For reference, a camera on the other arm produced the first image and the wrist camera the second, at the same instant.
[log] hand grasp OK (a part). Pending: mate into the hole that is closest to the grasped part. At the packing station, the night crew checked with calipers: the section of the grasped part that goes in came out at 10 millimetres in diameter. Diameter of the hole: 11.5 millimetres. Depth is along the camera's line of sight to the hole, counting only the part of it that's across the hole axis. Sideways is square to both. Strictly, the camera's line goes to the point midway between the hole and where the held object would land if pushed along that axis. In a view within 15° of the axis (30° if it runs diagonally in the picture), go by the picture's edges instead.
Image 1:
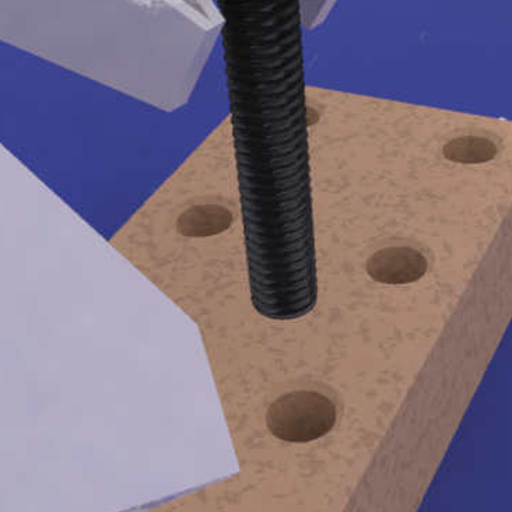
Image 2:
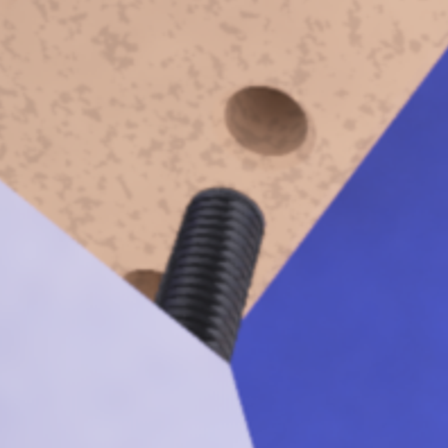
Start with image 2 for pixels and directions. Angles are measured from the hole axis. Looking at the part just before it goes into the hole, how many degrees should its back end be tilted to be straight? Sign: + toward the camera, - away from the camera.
-2°
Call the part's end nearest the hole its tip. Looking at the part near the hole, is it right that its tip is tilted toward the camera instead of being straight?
No
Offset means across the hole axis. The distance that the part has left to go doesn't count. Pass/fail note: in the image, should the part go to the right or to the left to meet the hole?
To the right
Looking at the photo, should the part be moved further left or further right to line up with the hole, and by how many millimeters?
Further right, 1.0 mm
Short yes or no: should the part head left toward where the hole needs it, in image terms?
No
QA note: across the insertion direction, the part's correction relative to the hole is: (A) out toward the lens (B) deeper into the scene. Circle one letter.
B
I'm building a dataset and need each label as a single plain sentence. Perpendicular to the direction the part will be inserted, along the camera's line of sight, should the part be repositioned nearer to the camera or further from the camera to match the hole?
It should be repositioned further from the camera.
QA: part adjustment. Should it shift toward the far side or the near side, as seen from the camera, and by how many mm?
Far side, 2.1 mm
